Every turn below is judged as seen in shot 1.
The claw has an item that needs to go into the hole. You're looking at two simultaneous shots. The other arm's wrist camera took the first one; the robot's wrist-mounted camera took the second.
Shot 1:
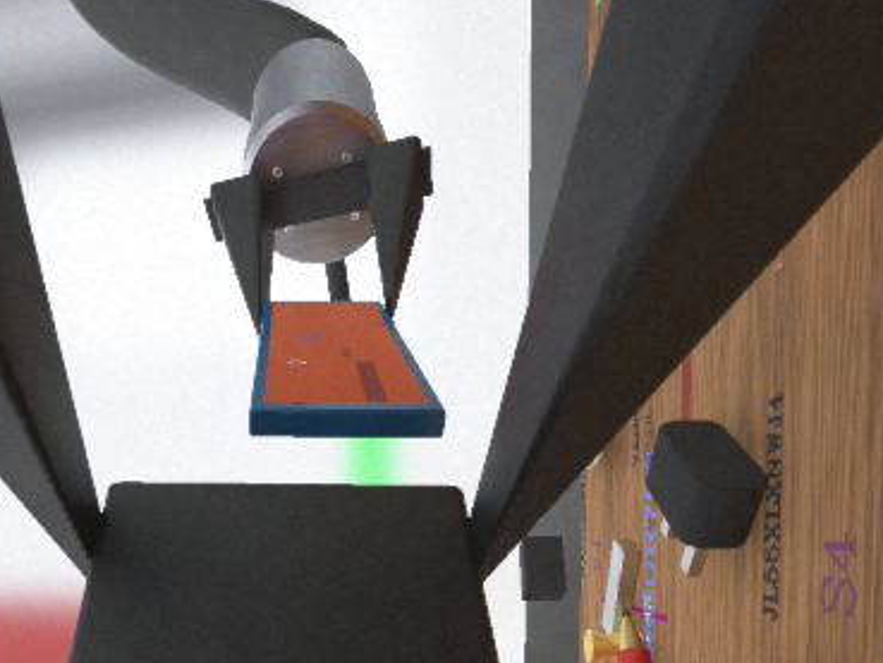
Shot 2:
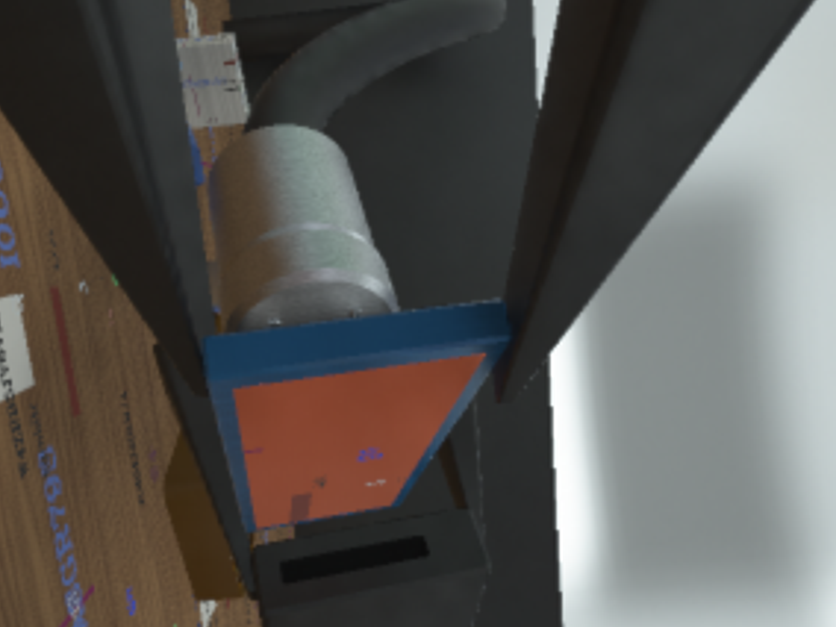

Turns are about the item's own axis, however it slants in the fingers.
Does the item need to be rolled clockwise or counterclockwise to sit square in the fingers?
Counterclockwise
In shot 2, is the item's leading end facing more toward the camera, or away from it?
Away
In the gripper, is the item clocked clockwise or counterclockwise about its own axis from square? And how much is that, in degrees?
Clockwise, 12°
